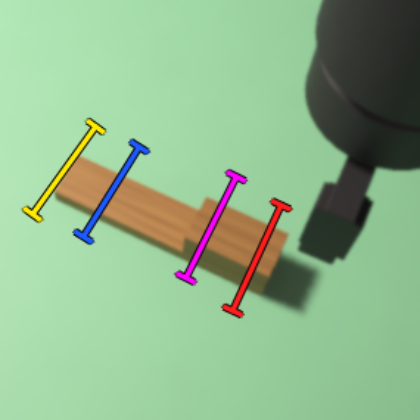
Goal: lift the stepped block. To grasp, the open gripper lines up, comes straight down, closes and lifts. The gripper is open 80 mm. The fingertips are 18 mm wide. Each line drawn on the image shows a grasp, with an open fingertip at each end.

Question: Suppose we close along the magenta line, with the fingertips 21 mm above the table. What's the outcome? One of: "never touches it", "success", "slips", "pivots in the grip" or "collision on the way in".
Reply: success
